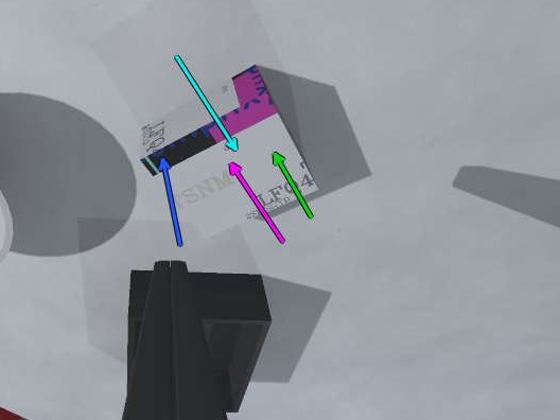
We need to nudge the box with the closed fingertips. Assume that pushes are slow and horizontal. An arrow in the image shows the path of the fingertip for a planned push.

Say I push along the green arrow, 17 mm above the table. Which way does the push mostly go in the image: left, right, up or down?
up

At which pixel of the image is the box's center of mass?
(228, 158)

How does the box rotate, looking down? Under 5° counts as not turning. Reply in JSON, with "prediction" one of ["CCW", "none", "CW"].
{"prediction": "CCW"}
